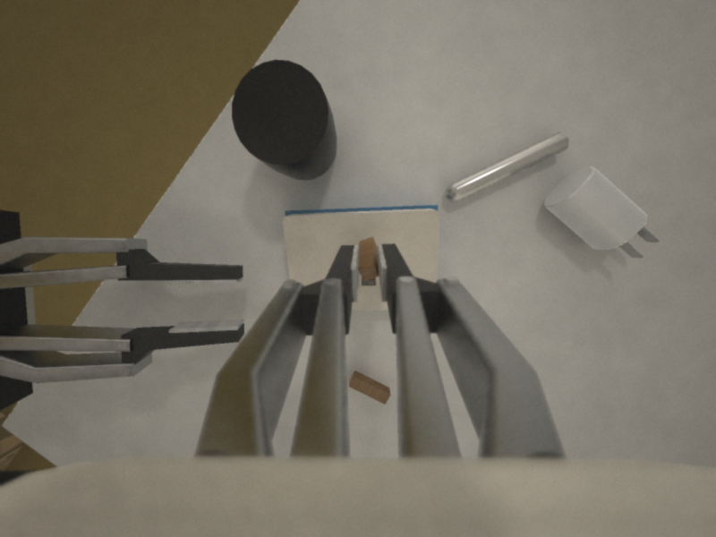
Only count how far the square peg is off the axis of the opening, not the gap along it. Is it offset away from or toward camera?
Toward

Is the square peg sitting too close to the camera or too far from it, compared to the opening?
Too close

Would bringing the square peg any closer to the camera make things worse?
Yes

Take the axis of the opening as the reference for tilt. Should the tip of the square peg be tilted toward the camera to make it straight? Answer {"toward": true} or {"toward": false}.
{"toward": false}

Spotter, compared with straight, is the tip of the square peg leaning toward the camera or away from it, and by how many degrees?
Toward the camera, 16°

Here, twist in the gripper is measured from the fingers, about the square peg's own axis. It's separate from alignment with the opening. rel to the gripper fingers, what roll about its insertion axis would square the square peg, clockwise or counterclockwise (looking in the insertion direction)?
clockwise

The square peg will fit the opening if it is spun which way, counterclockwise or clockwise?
clockwise

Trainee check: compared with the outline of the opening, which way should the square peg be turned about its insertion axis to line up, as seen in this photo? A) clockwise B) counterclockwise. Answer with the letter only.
A
